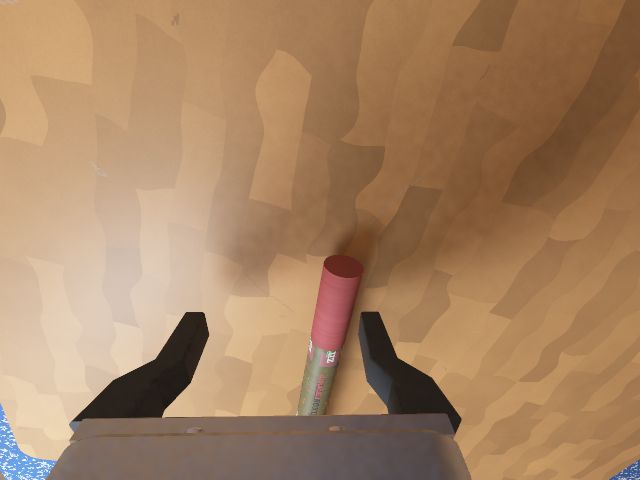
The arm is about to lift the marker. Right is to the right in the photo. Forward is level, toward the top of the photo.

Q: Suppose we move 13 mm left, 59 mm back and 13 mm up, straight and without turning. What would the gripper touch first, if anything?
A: Nothing

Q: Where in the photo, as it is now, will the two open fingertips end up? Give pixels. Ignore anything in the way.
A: [193, 441] and [326, 438]

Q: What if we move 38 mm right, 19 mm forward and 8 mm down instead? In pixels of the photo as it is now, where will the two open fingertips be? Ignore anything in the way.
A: [301, 272] and [453, 272]

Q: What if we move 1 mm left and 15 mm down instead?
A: [214, 299] and [351, 299]

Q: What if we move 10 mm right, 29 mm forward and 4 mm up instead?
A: [217, 270] and [394, 270]
